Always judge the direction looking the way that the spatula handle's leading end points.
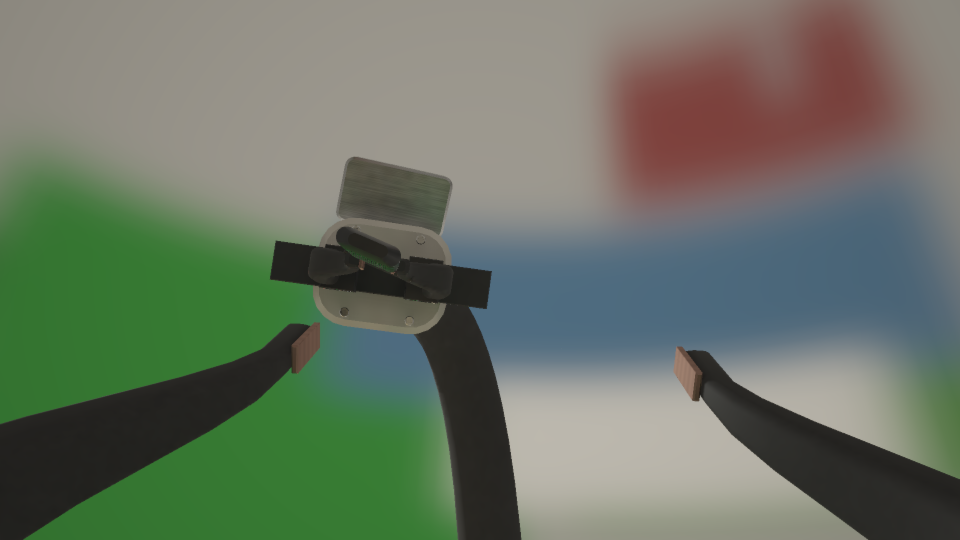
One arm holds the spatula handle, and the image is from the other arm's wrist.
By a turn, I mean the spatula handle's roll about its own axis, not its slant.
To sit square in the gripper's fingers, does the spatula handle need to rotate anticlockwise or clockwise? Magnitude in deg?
16 deg clockwise
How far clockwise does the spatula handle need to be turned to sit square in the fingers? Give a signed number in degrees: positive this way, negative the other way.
16
